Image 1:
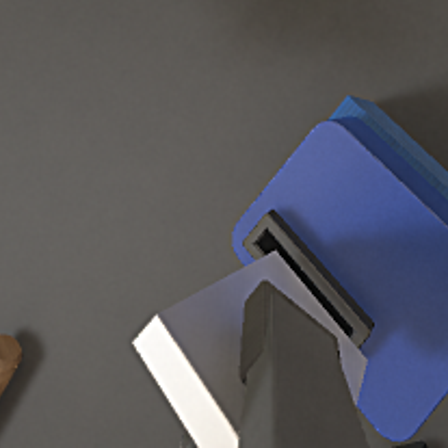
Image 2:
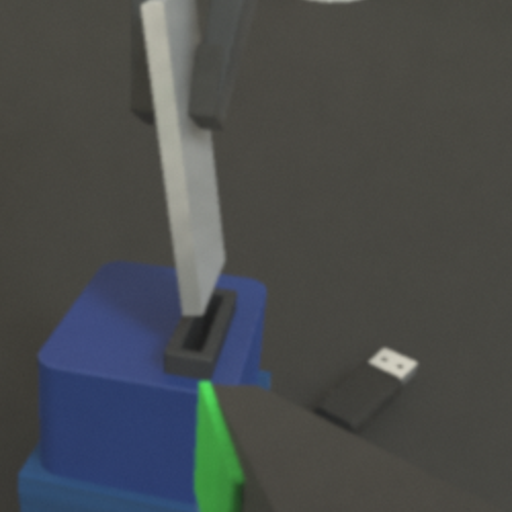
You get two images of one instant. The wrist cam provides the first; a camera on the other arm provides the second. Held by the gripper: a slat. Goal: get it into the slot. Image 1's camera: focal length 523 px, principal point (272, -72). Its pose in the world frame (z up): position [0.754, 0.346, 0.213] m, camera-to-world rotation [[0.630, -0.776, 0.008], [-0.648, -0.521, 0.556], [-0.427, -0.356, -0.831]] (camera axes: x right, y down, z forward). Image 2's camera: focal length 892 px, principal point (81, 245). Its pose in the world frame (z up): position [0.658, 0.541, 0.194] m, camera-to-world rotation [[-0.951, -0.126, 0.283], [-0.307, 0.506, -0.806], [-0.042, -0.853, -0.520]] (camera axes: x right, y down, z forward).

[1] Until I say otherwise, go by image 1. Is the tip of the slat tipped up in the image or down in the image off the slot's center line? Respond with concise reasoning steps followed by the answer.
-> Tip at (313, 309)
50 mm back along its center line: (258, 382)
If it were straight, that would be at (228, 432)
The difference has a component of 54.0 px up in the image
At about 7.9 px/mm, that's 54.0 / 7.9 = 6.8 mm
Its rear end leans asin(6.8 / 50) = 8° that way, so its tip points down in the image
Answer: Down
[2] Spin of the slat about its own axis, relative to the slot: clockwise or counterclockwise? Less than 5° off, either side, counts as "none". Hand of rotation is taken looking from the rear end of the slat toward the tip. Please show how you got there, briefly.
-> Across its tip, its midline runs from (269, 257) to (361, 368)
Matched to the slot, that would run from (269, 257) to (361, 368)
So it's rolled about 0°
Answer: none
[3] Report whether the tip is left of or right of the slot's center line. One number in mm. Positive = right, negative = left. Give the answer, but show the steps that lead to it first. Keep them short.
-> Tip at (313, 309), slot at (302, 286)
Gap along the axis ≈ 6.0 mm
Pushed straight in, it lands at (319, 300)
Its miss has a component of 16.9 px right
Scale that way ≈ 3.85 px/mm
Offset = 16.9 / 3.85 = 4.4 mm
Answer: 4.4
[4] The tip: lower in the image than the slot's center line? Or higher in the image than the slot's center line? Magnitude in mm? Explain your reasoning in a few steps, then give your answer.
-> Tip at (313, 309), slot at (302, 286)
Gap along the axis ≈ 6.0 mm
Pushed straight in, it lands at (319, 300)
Its miss has a component of 12.6 px down in the image
Scale that way ≈ 4.59 px/mm
Offset = 12.6 / 4.59 = 2.7 mm
Answer: Lower, 2.7 mm
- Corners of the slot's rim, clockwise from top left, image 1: (266, 230), (354, 332), (341, 347), (255, 244)
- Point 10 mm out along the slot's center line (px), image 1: (290, 300)
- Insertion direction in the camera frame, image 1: [0.33, 0.28, 0.90]
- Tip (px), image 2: (205, 286)
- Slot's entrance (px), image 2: (203, 318)
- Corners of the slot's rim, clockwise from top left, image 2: (205, 290), (224, 293), (201, 351), (179, 347)
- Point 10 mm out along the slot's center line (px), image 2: (205, 281)
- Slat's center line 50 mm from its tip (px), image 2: (180, 84)
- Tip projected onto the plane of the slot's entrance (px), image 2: (203, 308)
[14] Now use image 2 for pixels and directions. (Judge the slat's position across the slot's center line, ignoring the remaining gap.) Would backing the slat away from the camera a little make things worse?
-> Yes
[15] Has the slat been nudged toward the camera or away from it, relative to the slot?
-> Away from it
